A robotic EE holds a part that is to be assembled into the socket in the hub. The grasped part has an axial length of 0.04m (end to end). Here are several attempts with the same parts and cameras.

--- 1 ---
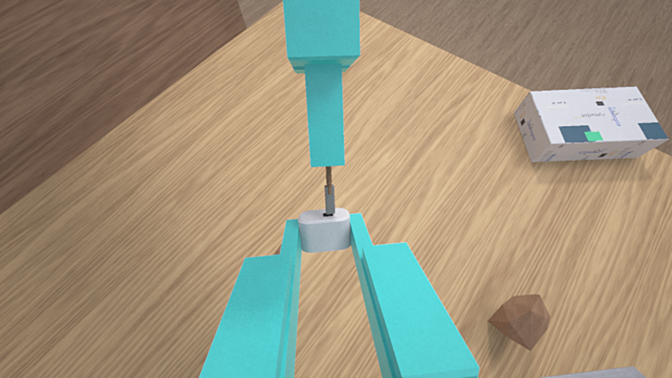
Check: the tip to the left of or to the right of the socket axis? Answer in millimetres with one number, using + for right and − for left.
1.2

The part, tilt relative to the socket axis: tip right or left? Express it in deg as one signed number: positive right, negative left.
-2
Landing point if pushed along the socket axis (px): (330, 216)
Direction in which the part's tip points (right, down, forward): [0.04, 0.96, 0.27]
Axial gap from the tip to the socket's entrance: 2.0 mm

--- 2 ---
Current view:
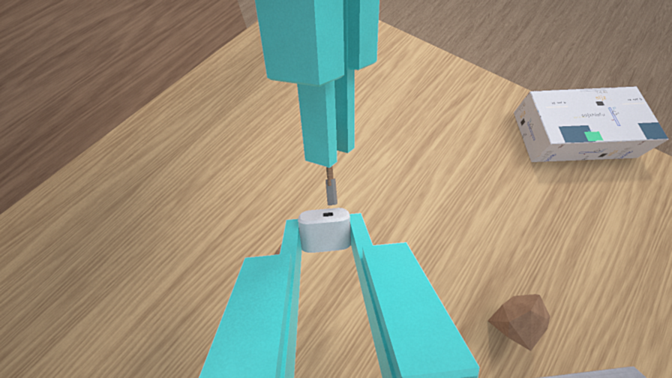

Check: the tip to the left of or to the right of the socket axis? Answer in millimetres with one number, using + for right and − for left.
2.6

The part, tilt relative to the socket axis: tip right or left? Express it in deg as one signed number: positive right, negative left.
1
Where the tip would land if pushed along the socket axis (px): (332, 208)
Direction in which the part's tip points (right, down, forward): [0.08, 0.99, 0.10]
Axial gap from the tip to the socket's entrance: 2.0 mm

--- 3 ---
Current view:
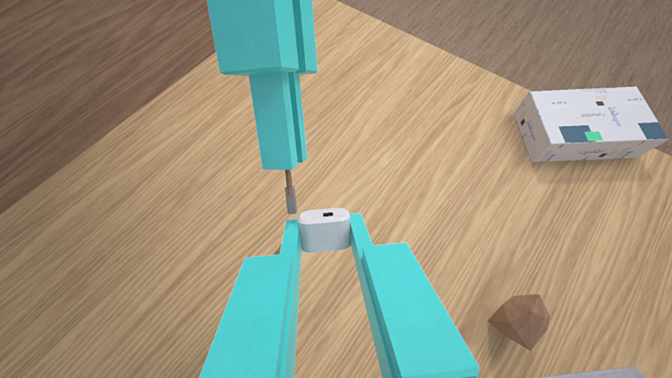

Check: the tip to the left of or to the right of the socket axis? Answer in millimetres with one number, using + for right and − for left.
-16.7
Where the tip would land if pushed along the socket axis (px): (292, 214)
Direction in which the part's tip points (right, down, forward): [0.07, 0.97, 0.25]
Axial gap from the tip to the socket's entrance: 0.9 mm

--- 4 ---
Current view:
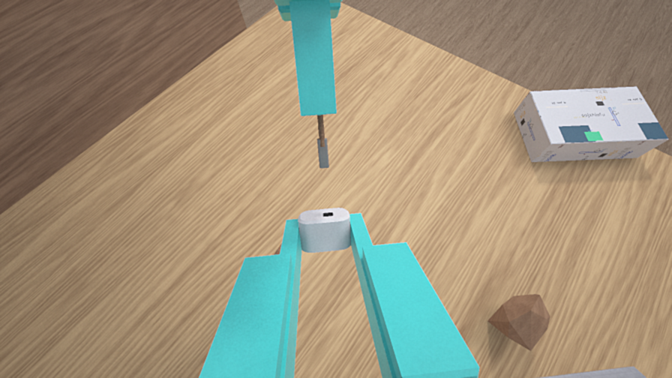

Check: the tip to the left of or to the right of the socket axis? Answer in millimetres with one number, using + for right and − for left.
0.0

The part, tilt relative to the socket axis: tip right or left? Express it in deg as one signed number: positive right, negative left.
0
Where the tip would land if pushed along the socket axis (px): (328, 214)
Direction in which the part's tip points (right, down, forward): [0.07, 0.95, 0.32]
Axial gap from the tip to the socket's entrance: 23.2 mm

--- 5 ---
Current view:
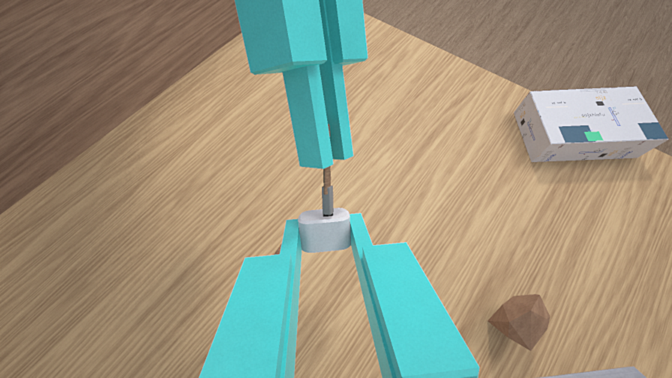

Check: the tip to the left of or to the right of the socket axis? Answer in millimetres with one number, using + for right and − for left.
0.1

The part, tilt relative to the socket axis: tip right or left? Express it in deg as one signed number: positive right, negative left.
-3
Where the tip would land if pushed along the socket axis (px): (328, 217)
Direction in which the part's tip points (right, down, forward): [0.02, 0.97, 0.25]
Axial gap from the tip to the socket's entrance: 2.2 mm

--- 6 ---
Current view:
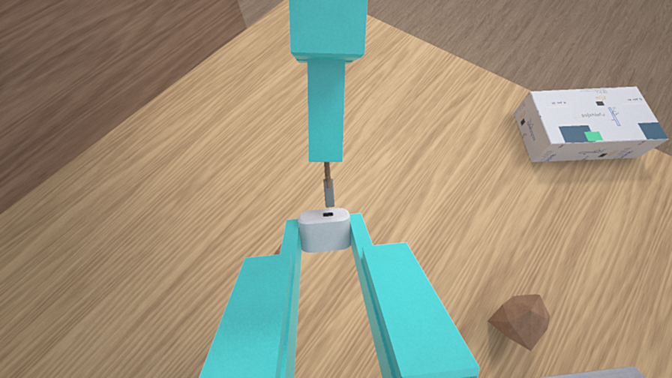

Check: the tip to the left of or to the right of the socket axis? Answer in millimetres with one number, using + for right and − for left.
1.2

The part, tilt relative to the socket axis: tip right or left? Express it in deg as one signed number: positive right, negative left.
0
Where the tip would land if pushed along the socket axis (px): (330, 214)
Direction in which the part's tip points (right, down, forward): [0.07, 0.95, 0.31]
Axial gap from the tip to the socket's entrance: 4.4 mm

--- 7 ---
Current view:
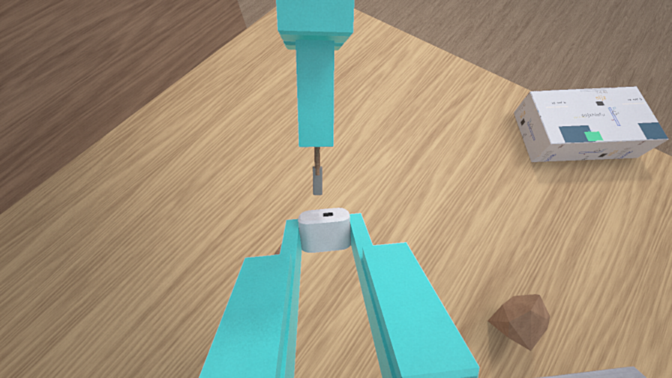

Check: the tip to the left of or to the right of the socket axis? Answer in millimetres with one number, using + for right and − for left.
-4.0

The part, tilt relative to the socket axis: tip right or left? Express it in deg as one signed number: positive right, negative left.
-4
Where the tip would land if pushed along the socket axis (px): (319, 215)
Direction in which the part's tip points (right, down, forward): [-0.01, 0.95, 0.32]
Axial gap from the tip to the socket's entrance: 10.8 mm
